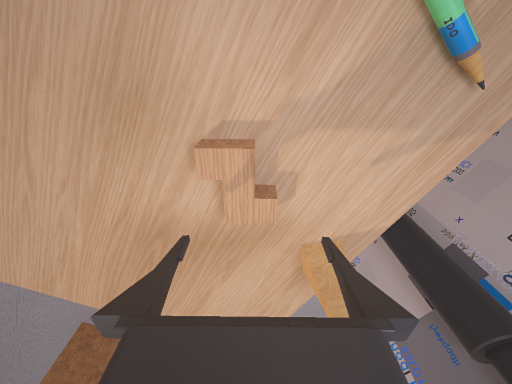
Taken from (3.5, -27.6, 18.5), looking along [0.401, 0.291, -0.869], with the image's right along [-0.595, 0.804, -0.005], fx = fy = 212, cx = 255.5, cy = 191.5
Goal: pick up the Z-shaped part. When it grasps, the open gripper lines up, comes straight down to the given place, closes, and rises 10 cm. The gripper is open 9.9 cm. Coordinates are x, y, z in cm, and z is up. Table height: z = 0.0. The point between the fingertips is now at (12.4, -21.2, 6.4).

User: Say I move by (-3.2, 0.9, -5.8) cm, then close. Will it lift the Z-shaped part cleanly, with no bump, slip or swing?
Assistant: No

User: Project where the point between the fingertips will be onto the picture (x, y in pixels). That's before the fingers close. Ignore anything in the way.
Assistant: (283, 179)

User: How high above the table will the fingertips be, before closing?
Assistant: 0.5 cm

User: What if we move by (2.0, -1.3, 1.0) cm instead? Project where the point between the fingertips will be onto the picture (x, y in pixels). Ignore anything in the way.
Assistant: (225, 256)

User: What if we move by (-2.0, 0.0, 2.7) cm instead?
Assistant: (275, 248)
